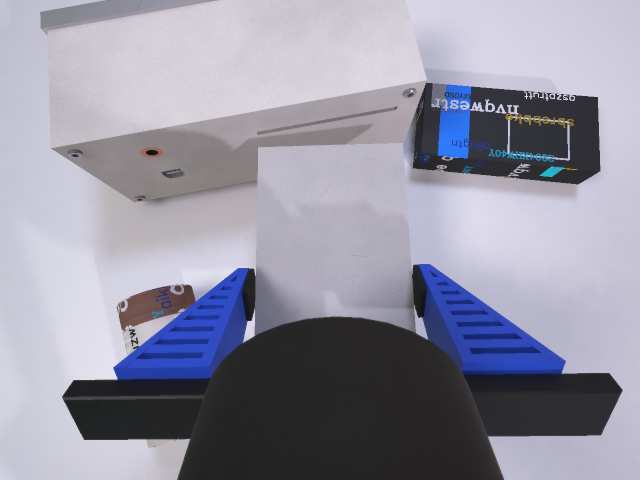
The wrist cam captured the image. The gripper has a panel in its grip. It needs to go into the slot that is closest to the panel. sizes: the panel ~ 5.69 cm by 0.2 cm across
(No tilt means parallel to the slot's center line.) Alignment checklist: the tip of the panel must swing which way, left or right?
left
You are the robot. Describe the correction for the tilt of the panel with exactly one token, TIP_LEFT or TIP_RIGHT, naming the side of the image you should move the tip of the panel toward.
TIP_LEFT
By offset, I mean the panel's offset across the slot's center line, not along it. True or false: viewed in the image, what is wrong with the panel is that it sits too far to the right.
False
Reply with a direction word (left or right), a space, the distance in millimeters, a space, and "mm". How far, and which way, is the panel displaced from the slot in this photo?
left 1 mm
